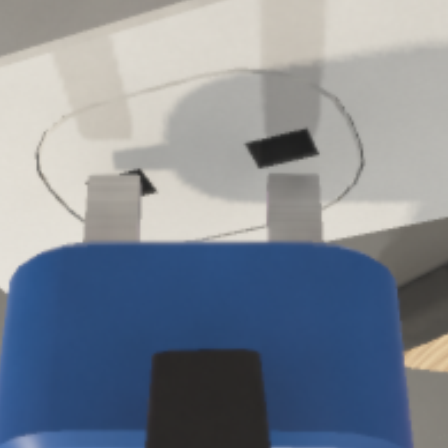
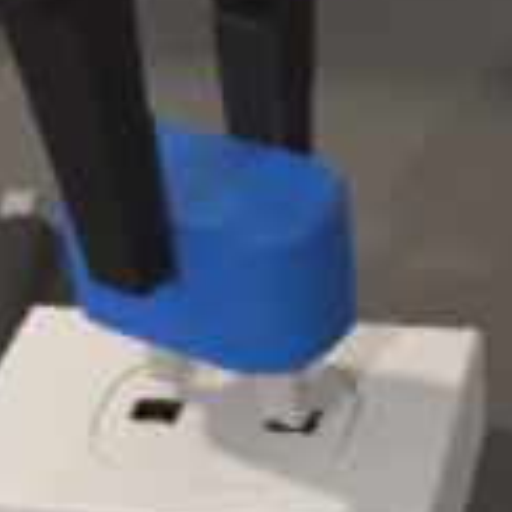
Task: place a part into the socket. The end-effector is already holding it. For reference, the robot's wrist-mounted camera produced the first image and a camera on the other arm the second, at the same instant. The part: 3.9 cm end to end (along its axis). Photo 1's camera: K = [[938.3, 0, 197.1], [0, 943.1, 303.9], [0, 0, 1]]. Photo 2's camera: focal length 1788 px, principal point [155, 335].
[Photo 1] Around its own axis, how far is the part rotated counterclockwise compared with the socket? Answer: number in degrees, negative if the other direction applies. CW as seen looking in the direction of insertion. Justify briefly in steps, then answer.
Across its leading end, its midline runs from [90, 181] to [317, 181]
Matched to the socket, that would run from [102, 205] to [313, 156]
So it's rolled about 21° clockwise
=> -21
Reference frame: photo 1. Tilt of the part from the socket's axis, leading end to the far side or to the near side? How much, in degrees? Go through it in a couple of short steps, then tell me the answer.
Leading end at [203, 181]
20 mm back along its center line: [202, 324]
If it were straight, that would be at [203, 326]
The difference has a component of 1.5 px to the near side
At about 3.91 px/mm, that's 1.5 / 3.91 = 0.4 mm
Its rear end leans asin(0.4 / 20) = 1° that way, so its leading end points to the far side
=> 1° to the far side
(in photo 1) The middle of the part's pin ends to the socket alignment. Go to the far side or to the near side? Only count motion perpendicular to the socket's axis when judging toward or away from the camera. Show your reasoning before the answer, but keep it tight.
Photo 1: leading end at [203, 181], socket at [199, 168]
Photo 2: leading end at [229, 397], socket at [224, 415]
Let g be the gap along the axis, d the offset away from photo 1's camera, and s the offset to the right in photo 1
s ≈ 0.5 mm
In photo 1 it looks 1.6 mm out along the axis: 0.81 g + 0.59 d = 1.6
In photo 2 it looks 2.6 mm out along the axis: 0.79 g - 0.45 d - 0.42 s = 2.6
Solving: g = 2.9 mm, d = -1.2 mm
=> far side
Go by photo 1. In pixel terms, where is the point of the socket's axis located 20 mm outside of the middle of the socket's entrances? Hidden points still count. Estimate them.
[199, 308]
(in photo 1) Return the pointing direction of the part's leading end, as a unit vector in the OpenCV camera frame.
[0.01, -0.88, 0.48]
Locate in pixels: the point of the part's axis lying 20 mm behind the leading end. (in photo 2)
[213, 289]
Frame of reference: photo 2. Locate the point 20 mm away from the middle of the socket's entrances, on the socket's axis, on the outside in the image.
[207, 309]
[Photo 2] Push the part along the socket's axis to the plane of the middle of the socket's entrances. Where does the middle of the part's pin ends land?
[231, 412]
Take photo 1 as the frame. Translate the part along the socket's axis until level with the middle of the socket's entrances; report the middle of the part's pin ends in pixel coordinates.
[203, 163]
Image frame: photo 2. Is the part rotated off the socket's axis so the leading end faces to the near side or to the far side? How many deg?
1° to the near side
